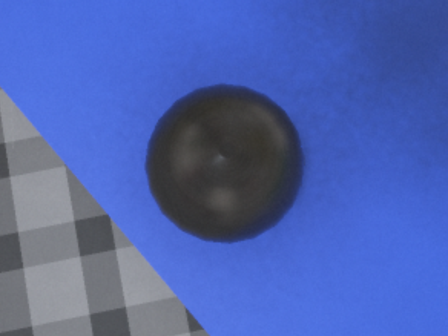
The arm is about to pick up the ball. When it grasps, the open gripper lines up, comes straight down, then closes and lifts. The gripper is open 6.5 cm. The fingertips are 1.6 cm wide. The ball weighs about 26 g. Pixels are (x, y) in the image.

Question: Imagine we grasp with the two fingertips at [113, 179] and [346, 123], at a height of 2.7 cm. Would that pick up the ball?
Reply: Yes
